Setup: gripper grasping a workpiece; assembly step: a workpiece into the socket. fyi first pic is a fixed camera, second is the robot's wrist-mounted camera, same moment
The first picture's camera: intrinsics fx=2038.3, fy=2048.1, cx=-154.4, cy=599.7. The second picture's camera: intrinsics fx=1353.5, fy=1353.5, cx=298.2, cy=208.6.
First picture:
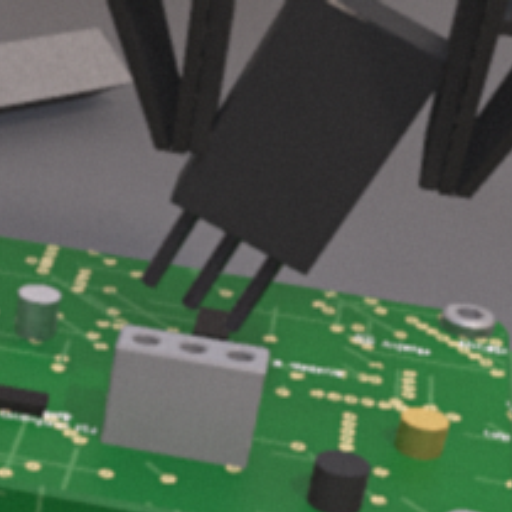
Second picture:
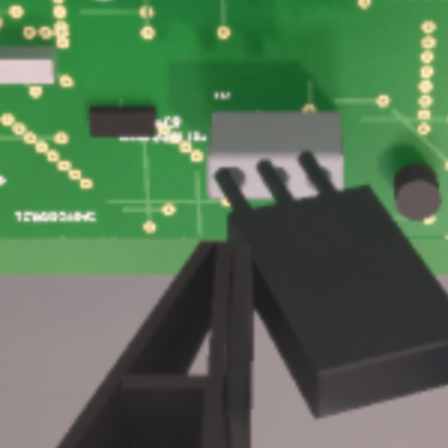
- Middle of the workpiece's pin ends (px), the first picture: [189, 304]
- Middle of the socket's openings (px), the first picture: [193, 346]
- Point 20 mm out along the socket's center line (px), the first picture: [224, 168]
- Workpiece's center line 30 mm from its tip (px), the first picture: [339, 75]
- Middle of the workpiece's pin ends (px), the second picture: [263, 166]
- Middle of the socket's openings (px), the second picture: [275, 178]
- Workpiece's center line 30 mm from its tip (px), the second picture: [366, 329]
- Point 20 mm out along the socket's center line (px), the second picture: [272, 269]
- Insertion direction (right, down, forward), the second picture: [0.00, -0.50, 0.87]
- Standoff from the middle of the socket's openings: 3 mm
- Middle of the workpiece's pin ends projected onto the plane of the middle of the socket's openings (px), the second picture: [264, 153]
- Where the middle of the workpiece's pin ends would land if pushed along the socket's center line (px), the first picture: [184, 331]
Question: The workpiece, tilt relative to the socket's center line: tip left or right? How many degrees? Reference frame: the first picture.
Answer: Left, 21 degrees
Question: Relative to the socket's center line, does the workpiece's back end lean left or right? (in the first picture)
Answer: Right
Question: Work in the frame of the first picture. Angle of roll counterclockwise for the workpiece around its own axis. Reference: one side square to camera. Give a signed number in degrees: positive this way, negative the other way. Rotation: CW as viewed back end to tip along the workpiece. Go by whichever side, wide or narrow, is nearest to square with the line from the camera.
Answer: 8
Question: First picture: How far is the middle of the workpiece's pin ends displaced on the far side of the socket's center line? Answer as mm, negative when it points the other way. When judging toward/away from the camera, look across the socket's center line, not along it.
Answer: 3
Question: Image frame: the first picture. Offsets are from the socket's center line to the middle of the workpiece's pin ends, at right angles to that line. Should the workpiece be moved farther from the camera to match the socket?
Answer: No
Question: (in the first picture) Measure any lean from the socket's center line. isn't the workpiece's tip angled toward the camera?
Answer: no
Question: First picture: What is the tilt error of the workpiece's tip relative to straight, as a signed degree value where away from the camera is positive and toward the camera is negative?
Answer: +8°
